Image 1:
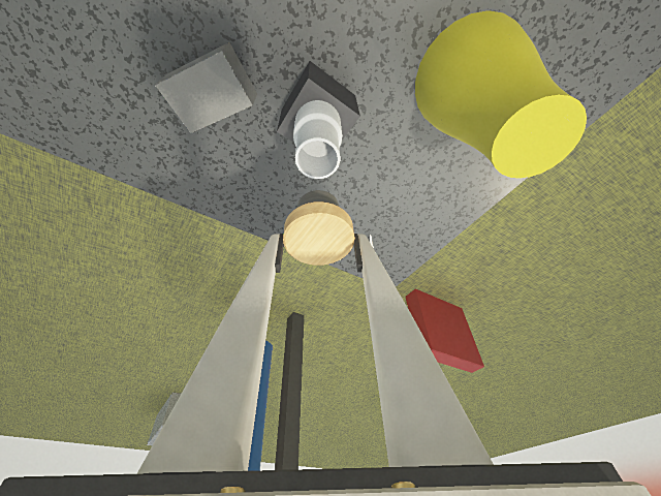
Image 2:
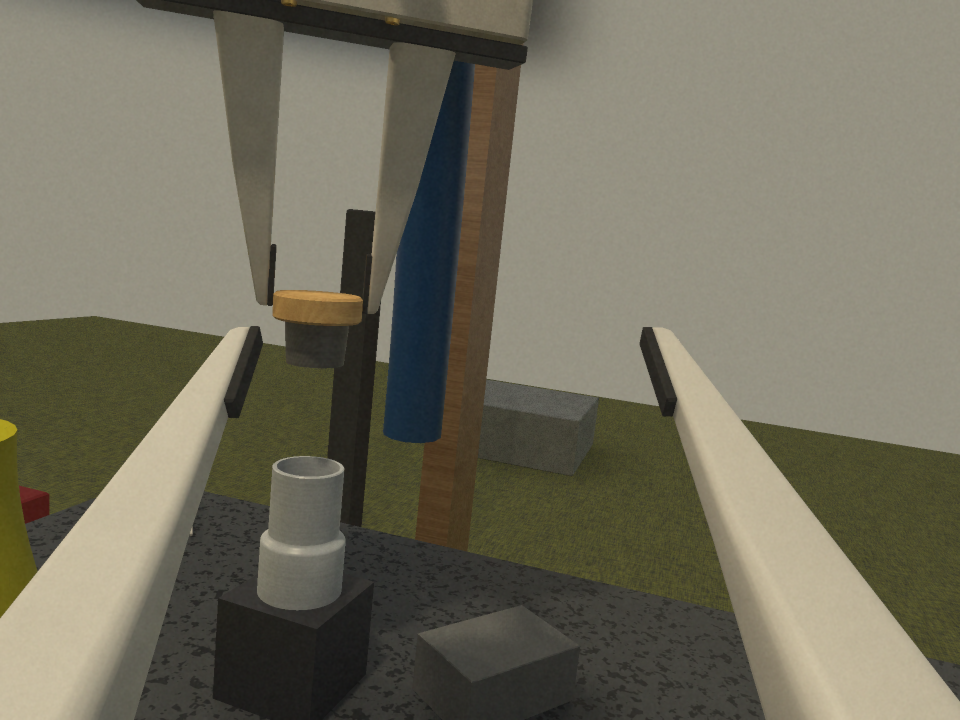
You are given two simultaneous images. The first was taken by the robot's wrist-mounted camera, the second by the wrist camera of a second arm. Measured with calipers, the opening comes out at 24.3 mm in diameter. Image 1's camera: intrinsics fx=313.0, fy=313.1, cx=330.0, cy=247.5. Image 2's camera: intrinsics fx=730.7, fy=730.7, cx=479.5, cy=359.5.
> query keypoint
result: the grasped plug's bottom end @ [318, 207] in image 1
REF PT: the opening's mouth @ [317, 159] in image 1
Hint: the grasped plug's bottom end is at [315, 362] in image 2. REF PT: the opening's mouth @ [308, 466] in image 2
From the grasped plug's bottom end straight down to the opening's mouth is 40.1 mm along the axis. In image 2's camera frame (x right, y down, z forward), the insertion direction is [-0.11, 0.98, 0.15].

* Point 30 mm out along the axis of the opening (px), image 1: [317, 187]
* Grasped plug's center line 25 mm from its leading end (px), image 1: [319, 239]
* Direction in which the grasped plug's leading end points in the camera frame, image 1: [-0.04, -0.70, 0.71]
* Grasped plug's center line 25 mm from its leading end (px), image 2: [318, 299]
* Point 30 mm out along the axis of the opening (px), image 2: [314, 391]
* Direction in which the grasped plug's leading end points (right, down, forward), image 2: [-0.09, 0.98, 0.16]
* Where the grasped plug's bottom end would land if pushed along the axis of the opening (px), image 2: [307, 461]
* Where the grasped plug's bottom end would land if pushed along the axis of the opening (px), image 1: [318, 168]
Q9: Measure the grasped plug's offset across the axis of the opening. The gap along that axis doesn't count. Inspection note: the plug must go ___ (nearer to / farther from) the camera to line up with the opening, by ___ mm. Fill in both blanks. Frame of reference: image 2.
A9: Nearer to, 6 mm
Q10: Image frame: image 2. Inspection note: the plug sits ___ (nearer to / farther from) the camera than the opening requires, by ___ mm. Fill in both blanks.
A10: Farther from, 6 mm
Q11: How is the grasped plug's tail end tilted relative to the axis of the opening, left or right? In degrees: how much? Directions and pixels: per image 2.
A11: Left, 1°
